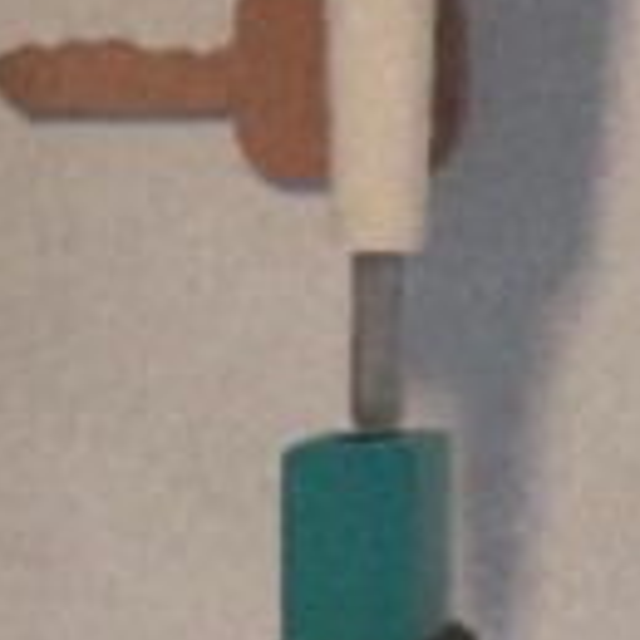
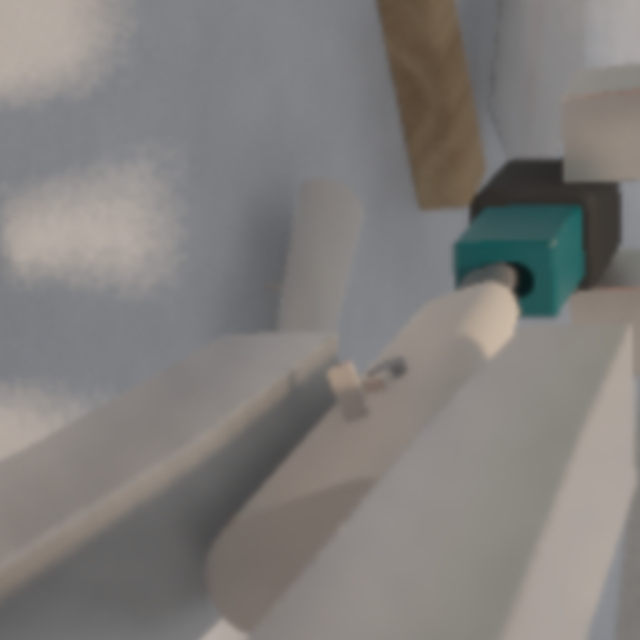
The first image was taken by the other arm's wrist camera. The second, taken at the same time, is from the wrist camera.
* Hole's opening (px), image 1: [367, 437]
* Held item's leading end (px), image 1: [376, 422]
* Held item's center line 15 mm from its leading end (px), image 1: [378, 160]
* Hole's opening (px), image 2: [504, 281]
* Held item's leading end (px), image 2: [489, 282]
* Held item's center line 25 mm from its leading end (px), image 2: [430, 378]
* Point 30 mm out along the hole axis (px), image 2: [408, 409]
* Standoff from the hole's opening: 0.7 mm
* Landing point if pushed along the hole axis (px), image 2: [491, 279]
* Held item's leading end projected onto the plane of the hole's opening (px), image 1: [376, 434]

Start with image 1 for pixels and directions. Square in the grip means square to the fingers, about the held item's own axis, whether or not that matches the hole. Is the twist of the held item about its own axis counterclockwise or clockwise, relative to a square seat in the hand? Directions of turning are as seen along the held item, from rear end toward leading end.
Counterclockwise

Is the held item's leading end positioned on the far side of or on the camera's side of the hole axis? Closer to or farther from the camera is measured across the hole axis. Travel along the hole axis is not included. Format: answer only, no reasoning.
Far side

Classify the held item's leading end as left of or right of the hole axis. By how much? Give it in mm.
0.5 mm right

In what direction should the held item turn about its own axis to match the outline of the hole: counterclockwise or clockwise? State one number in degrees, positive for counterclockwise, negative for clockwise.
-17

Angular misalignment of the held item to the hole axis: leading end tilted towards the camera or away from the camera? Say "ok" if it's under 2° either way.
Away

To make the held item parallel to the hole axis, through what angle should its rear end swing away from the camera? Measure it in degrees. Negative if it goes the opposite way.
+4

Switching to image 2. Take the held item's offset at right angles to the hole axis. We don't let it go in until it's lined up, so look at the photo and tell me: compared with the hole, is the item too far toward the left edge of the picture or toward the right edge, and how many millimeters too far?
Toward the left edge, 1.2 mm

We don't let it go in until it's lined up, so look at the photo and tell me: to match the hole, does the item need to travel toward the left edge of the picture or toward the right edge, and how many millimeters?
Toward the right edge, 1.2 mm
